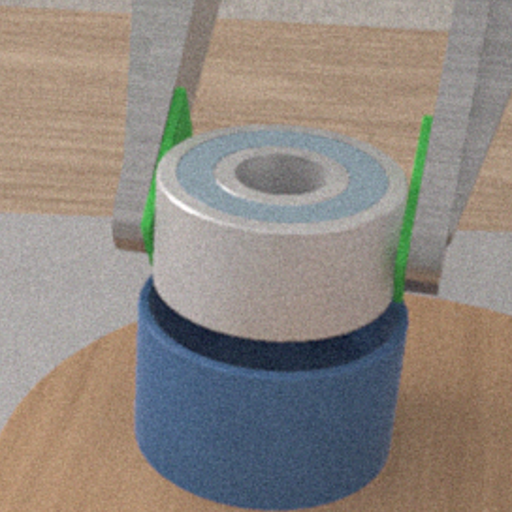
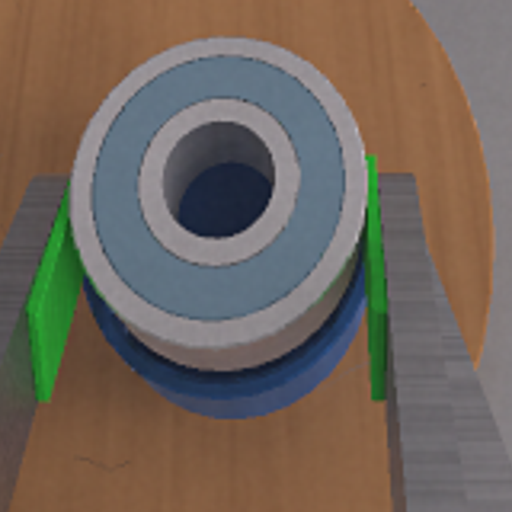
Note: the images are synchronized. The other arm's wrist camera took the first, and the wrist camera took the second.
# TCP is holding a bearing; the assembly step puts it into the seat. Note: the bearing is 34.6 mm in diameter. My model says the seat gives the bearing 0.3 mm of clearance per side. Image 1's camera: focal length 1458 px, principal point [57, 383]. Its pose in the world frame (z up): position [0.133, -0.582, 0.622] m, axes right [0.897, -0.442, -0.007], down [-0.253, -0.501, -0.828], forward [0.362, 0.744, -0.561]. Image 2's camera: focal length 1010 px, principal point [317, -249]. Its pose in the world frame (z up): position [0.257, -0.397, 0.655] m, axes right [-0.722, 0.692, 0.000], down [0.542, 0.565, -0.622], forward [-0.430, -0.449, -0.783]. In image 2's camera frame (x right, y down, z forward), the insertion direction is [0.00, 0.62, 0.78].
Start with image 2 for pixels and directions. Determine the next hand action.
It's lined up and straight, so push it straight in.

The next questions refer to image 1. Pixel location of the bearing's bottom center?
[272, 277]

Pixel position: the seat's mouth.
[272, 303]

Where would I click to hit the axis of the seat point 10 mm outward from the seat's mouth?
[277, 243]

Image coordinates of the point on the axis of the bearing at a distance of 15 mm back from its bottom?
[280, 184]

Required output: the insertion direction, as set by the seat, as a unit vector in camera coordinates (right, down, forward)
[0.01, 0.83, 0.56]

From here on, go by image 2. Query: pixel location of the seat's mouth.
[228, 223]

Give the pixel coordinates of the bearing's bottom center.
[228, 214]

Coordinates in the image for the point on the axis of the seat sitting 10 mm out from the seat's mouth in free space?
[222, 202]

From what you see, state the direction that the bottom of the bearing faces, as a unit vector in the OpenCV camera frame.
[0.00, 0.62, 0.79]

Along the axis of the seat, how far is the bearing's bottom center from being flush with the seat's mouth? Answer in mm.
4.3 mm

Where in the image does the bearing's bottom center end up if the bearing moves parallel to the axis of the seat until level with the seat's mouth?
[231, 223]

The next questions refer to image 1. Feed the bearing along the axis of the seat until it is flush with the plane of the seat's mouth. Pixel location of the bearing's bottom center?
[270, 303]
